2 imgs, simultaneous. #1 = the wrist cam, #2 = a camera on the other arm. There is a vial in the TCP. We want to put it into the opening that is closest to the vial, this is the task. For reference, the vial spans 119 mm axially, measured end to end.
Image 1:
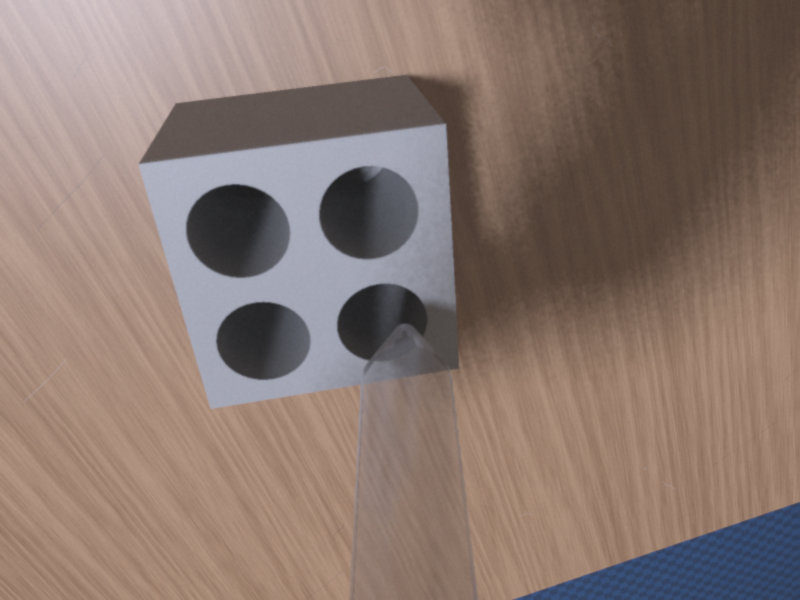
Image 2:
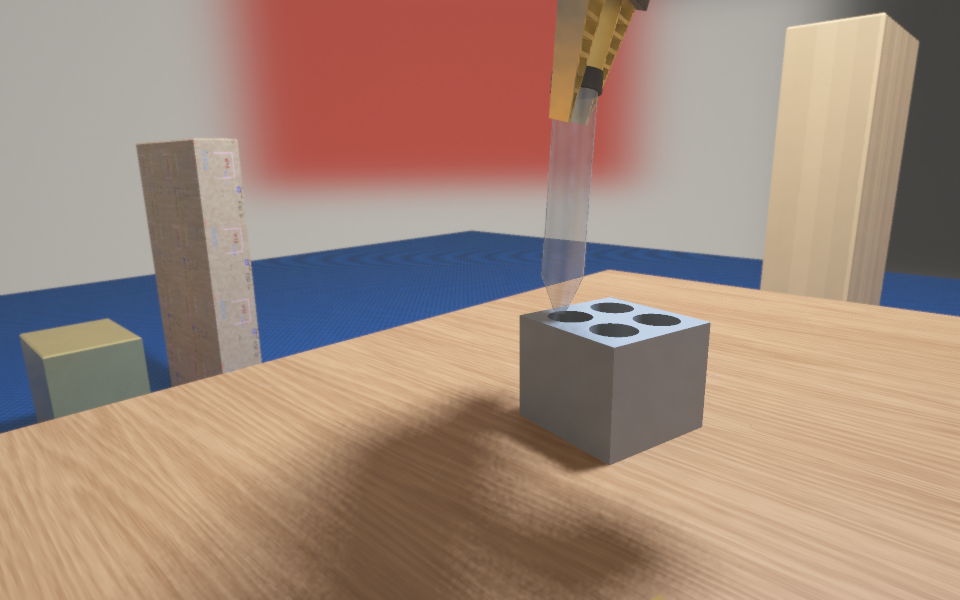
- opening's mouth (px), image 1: [382, 323]
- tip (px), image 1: [404, 332]
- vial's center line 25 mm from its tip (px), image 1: [407, 400]
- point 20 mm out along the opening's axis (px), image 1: [393, 369]
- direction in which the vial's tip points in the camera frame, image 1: [-0.01, -0.56, 0.83]
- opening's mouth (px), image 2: [570, 316]
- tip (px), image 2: [559, 313]
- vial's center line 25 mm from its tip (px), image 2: [563, 264]
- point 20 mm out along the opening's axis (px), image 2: [571, 278]
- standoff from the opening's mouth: 1.9 mm
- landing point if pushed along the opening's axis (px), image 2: [559, 317]
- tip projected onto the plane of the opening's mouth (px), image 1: [403, 328]
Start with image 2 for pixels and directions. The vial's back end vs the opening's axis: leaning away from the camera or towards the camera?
away
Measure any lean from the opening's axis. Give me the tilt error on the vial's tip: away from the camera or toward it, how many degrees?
Toward the camera, 9°
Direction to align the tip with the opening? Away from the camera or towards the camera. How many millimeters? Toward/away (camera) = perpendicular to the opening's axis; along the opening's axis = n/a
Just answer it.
1.8 mm away
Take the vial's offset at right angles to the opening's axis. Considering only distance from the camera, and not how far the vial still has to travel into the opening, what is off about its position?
It is too close to the camera
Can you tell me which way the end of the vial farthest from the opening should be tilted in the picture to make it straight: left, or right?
Left
